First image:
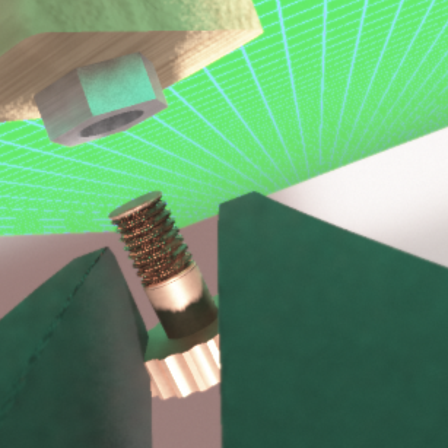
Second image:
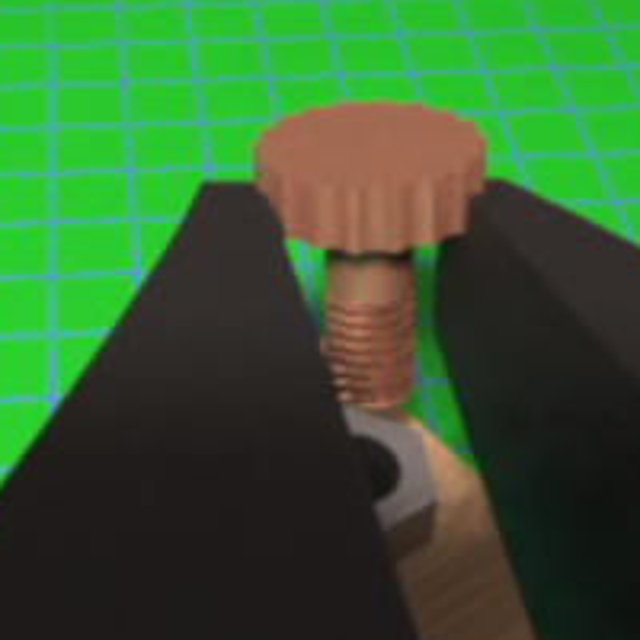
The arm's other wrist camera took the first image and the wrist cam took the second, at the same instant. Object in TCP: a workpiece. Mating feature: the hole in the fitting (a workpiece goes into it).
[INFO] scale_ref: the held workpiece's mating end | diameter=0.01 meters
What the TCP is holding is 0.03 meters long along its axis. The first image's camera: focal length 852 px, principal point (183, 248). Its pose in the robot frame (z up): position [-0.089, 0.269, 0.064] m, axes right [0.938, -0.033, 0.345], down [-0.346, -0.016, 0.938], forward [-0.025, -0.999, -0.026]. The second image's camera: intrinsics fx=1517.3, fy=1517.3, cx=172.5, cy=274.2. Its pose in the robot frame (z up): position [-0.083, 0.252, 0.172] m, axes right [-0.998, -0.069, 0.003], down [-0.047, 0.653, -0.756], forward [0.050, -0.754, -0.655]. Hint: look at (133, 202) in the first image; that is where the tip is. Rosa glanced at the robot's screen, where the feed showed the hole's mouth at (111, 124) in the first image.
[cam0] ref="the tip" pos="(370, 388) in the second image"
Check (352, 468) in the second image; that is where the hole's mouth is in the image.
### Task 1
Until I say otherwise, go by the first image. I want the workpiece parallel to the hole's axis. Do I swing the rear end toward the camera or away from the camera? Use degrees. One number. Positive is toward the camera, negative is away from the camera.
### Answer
13

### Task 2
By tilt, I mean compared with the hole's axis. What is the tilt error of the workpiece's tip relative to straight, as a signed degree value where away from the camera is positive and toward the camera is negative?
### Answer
-13°
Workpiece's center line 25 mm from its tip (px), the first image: (198, 335)
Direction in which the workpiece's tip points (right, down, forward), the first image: [-0.42, -0.88, -0.20]
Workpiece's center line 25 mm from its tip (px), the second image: (368, 183)
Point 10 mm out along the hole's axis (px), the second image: (359, 409)
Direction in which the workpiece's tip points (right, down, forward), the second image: [0.07, 0.89, 0.46]
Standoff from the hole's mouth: 13.3 mm
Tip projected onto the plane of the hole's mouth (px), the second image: (360, 467)
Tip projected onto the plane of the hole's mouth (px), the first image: (105, 126)

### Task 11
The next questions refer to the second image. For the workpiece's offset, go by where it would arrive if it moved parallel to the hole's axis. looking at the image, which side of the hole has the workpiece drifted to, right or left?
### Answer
right
